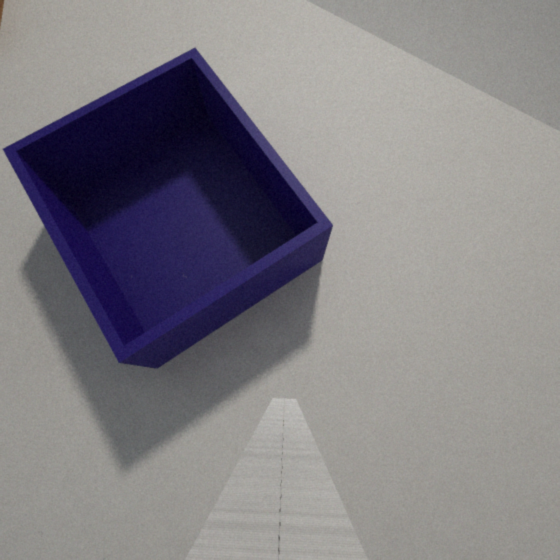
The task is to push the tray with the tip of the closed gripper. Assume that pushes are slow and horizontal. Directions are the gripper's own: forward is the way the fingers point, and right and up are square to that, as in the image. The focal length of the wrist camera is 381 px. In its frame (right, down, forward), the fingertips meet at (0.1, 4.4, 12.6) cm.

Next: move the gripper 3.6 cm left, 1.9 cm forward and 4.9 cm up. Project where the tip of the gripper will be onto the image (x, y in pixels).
(193, 259)

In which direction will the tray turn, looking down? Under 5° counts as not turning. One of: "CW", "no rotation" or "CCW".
no rotation

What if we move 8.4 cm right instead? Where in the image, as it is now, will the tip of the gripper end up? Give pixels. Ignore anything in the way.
(540, 424)

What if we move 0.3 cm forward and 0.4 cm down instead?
(283, 421)

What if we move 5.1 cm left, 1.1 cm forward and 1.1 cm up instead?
(143, 363)

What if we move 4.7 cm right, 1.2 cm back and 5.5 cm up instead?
(456, 253)

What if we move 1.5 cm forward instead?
(284, 395)
